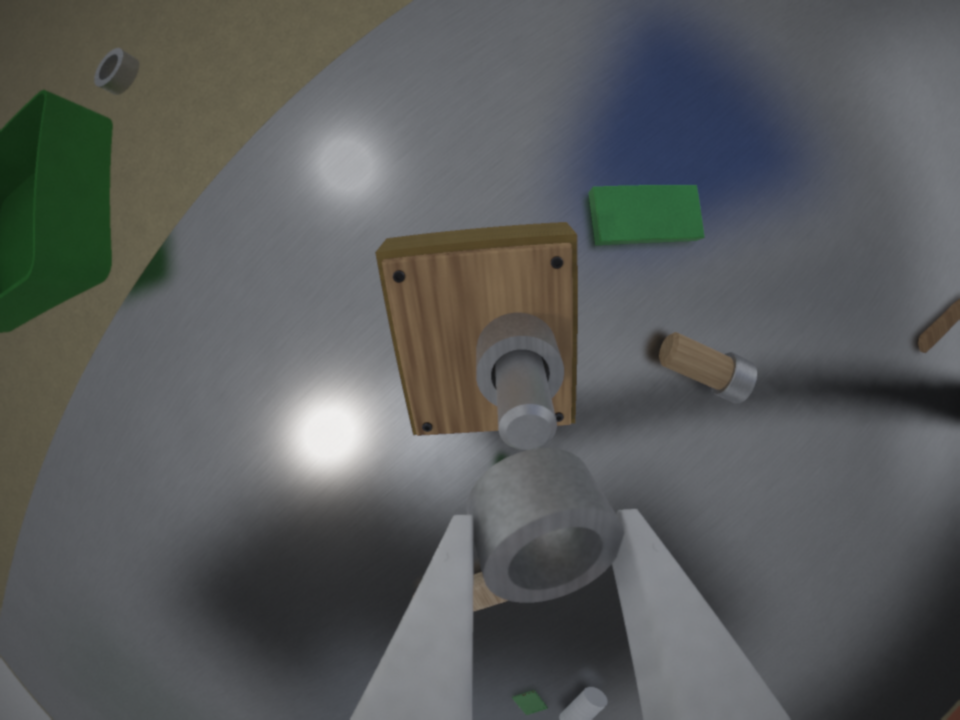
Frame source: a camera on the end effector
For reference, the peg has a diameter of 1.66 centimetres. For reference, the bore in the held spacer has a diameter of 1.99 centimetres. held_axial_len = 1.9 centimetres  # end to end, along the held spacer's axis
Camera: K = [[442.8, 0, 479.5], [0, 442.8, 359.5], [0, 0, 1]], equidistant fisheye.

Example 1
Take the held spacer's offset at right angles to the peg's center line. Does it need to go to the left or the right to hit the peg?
right

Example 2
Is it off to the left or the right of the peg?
left

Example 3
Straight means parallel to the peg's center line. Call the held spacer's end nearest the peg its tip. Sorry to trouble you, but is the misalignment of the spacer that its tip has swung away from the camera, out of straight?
Yes

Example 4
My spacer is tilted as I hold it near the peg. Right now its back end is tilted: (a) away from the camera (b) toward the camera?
b

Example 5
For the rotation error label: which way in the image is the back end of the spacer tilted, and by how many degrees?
Right, 12°

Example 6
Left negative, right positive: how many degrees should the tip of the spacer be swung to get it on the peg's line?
12°

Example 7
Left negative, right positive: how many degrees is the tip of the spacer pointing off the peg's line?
-12°

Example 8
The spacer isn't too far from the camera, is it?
No, it isn't.

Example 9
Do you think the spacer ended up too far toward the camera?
Yes
